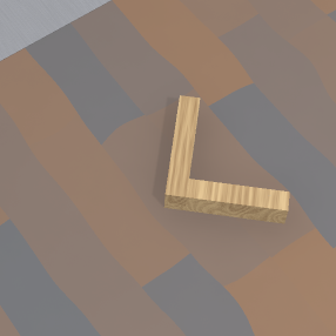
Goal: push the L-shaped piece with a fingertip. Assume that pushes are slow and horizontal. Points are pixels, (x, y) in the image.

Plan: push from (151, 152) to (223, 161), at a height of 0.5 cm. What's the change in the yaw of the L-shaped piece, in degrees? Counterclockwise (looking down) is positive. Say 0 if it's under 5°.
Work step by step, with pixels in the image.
In the image, it goes mostly right.
The center of mass is at (207, 174). Projected to the push's height, it's at (206, 178).
The push's line passes above the center of mass.
Pushing right, above the center of mass, turns it clockwise.
Answer: -34
